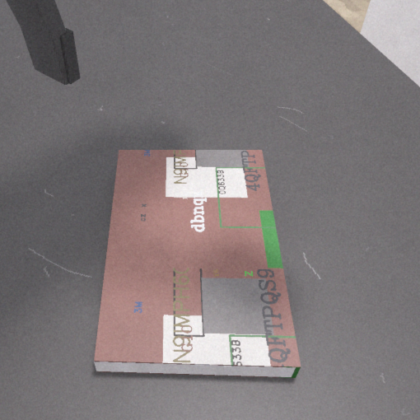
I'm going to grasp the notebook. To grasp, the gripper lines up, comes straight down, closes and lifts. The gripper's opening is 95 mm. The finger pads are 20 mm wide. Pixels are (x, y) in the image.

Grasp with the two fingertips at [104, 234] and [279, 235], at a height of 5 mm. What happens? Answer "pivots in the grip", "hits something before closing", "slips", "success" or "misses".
success
